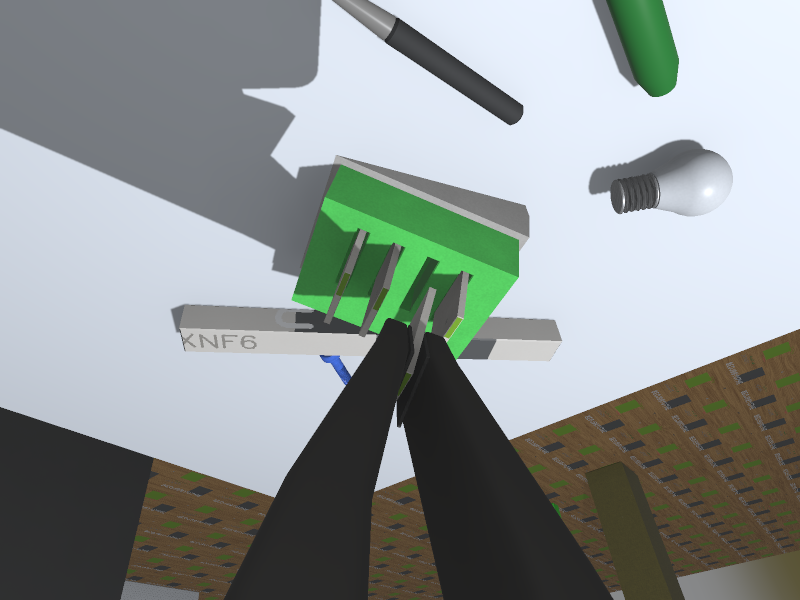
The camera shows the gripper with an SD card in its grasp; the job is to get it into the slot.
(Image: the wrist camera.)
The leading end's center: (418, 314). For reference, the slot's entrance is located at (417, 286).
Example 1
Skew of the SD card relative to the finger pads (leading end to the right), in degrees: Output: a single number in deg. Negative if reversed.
4
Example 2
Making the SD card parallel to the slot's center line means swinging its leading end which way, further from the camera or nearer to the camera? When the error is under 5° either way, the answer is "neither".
neither
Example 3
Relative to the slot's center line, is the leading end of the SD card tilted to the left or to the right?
right
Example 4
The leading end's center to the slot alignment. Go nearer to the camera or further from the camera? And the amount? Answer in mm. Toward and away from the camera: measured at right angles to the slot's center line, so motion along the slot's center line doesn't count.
further, 6 mm
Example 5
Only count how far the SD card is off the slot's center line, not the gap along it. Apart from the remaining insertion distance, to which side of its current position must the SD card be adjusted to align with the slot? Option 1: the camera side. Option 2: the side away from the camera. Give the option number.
2
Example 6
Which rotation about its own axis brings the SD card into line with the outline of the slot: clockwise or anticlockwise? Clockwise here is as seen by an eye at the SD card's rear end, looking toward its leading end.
clockwise
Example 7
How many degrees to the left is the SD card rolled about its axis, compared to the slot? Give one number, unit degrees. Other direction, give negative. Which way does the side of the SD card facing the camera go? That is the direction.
2
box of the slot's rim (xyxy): [399, 257, 438, 312]
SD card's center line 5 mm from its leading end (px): (415, 325)
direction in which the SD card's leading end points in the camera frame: [0.23, -0.66, 0.72]
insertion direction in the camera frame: [0.17, -0.68, 0.71]
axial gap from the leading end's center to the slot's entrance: 19 mm
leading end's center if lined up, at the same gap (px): (409, 326)
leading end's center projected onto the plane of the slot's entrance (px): (427, 273)
